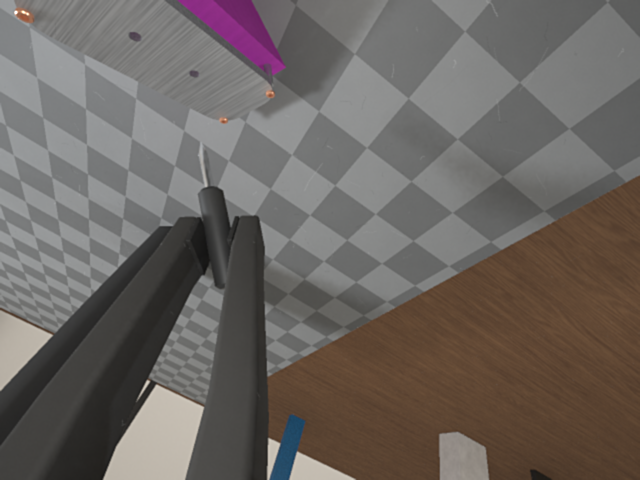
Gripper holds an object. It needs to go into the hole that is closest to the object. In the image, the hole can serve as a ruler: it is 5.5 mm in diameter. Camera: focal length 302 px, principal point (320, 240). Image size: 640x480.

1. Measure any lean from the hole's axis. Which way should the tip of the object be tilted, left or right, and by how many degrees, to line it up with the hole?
Right, 6.5 degrees
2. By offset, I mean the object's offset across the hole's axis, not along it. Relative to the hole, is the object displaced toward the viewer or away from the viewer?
Away from the viewer
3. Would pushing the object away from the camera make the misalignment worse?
Yes
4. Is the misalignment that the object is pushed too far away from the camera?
Yes
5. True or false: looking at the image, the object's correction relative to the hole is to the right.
False
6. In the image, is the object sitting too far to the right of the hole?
Yes
